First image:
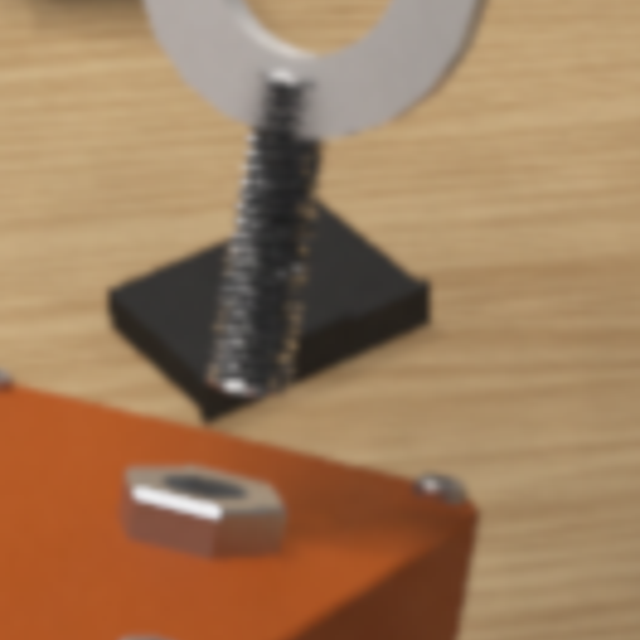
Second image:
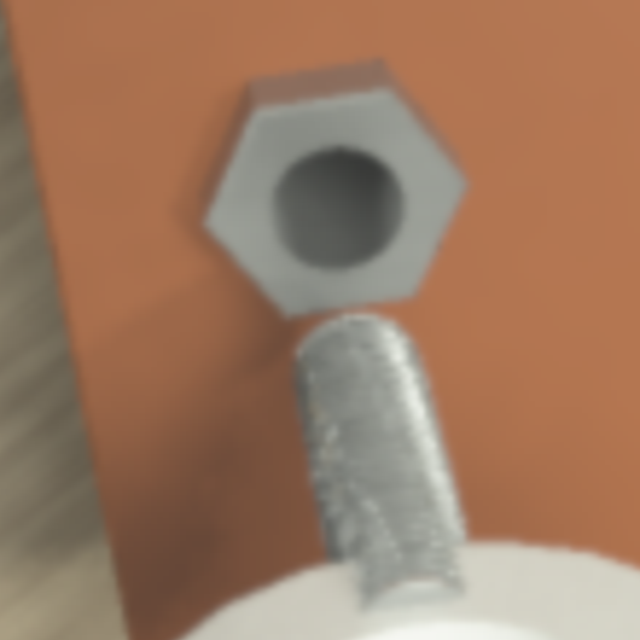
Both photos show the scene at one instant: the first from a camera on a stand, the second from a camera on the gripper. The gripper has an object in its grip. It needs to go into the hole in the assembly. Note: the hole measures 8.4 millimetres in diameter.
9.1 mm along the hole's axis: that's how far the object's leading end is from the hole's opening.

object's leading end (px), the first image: (248, 386)
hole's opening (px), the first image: (205, 487)
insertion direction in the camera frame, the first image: [-0.17, 0.95, 0.26]
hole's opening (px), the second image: (337, 209)
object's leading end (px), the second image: (356, 368)
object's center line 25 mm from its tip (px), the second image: (407, 594)
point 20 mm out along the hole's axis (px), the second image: (375, 370)
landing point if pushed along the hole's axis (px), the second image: (340, 296)
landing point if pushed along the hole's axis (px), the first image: (233, 478)
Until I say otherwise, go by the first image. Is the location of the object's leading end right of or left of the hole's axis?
right
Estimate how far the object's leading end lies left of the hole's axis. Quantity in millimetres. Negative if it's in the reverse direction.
-2.5
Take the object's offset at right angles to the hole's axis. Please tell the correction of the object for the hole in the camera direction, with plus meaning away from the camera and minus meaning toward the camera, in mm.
-5.5 mm
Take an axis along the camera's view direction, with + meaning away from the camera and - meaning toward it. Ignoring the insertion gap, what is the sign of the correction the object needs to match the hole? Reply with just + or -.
-
